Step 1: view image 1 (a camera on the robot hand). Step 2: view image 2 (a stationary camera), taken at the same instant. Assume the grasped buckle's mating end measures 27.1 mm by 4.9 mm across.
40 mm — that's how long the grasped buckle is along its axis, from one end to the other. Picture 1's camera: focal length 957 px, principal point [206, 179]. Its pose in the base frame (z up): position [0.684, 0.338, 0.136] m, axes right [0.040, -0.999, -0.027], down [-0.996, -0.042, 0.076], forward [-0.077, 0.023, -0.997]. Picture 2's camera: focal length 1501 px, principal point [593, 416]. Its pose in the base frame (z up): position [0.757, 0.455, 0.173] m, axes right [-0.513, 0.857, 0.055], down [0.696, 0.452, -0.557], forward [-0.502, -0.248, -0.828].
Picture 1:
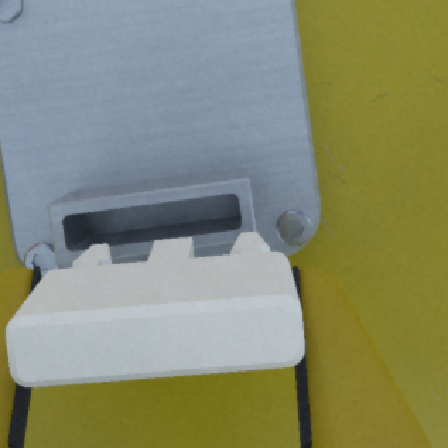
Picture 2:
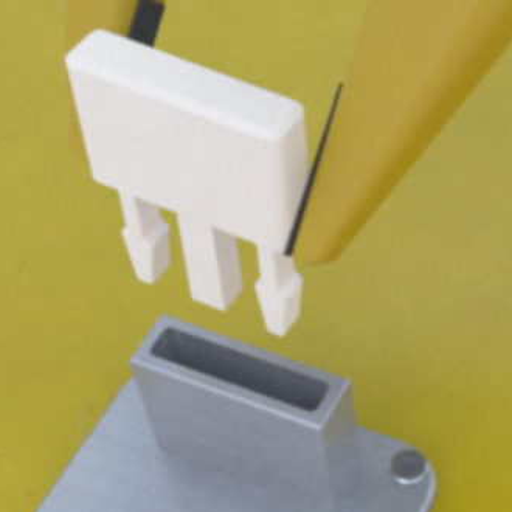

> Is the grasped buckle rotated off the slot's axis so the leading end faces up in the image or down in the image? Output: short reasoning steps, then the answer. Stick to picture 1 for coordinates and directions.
Leading end at [175, 254]
30 mm back along its center line: [161, 315]
If it were straight, that would be at [159, 295]
The difference has a component of 20.0 px down in the image
At about 8.65 px/mm, that's 20.0 / 8.65 = 2.3 mm
Its rear end leans asin(2.3 / 30) = 4° that way, so its leading end points up in the image
Answer: Up
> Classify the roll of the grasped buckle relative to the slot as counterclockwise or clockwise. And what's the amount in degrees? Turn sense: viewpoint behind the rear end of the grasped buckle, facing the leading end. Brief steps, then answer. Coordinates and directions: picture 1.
Across its leading end, its midline runs from [92, 261] to [259, 247]
Matched to the slot, that would run from [92, 265] to [258, 244]
So it's rolled about 3° clockwise
Answer: 3° clockwise
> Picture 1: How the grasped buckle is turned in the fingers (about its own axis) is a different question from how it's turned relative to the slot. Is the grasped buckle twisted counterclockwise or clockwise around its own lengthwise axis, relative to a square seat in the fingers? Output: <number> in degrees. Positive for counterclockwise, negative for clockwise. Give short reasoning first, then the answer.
Across its leading end, its midline runs from [92, 261] to [259, 247]
Square in the fingers, that would run from [91, 254] to [259, 255]
So it's rolled about 5° counterclockwise
Answer: 5
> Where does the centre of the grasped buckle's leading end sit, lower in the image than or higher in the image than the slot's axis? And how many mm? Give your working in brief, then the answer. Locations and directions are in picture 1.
Leading end at [175, 254], slot at [152, 222]
Gap along the axis ≈ 11.1 mm
Pushed straight in, it lands at [179, 243]
Its miss has a component of 21.2 px down in the image
Scale that way ≈ 6.33 px/mm
Offset = 21.2 / 6.33 = 3.3 mm
Answer: 3.3 mm lower
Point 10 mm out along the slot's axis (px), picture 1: [146, 230]
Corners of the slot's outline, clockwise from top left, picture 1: [61, 215], [238, 192], [243, 229], [66, 252]
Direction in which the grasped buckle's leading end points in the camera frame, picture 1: [0.02, -0.15, 0.99]
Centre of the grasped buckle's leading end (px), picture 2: [217, 296]
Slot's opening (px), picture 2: [239, 368]
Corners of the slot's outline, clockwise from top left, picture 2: [166, 325], [332, 384], [314, 413], [146, 353]
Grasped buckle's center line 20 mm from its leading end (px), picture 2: [201, 196]
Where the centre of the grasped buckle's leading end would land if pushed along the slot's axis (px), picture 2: [229, 341]
